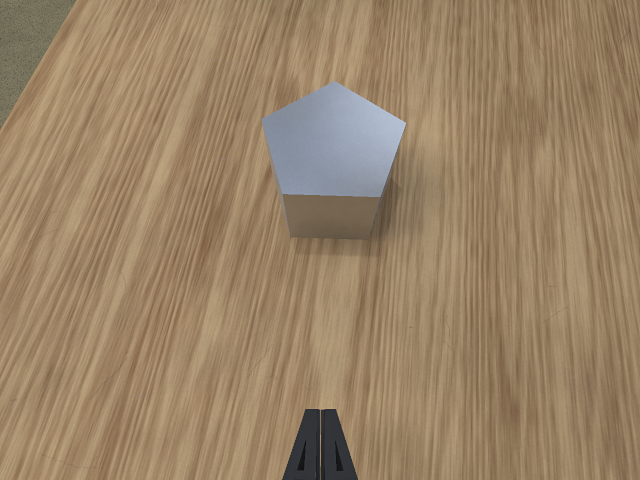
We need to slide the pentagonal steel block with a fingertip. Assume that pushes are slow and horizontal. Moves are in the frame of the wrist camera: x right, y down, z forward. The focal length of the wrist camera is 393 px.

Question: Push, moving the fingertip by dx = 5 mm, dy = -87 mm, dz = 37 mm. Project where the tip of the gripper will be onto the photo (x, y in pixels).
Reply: (333, 151)

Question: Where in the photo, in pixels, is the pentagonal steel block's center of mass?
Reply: (331, 168)

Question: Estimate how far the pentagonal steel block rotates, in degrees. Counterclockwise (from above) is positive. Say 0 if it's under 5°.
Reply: 0

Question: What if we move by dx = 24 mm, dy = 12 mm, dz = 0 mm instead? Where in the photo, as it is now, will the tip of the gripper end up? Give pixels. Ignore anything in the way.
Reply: (403, 455)

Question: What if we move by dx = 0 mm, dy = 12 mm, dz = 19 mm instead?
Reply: (320, 428)

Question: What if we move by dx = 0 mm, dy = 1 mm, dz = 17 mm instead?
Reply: (320, 396)

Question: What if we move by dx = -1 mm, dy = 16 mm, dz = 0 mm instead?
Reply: (318, 472)

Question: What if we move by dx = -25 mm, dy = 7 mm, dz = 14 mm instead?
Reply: (245, 419)

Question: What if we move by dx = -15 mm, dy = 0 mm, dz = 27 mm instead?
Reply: (278, 384)
